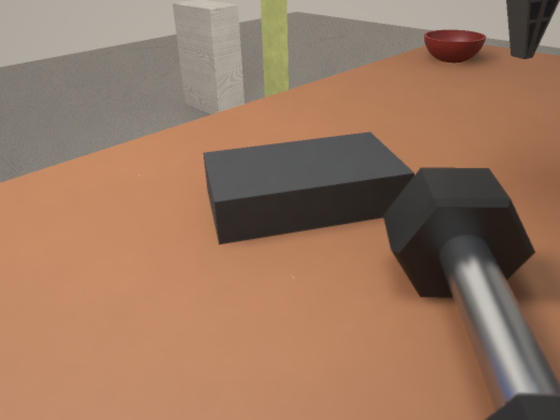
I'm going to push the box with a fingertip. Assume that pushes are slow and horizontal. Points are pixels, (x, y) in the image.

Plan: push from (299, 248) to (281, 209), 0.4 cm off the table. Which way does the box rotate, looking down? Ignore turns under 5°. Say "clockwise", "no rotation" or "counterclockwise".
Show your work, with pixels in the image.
In the image, it goes mostly up.
The center of mass is at (303, 182). Projected to the push's height, it's at (303, 195).
The push's line passes left of the center of mass.
Pushing up, left of the center of mass, turns it clockwise.
Answer: clockwise
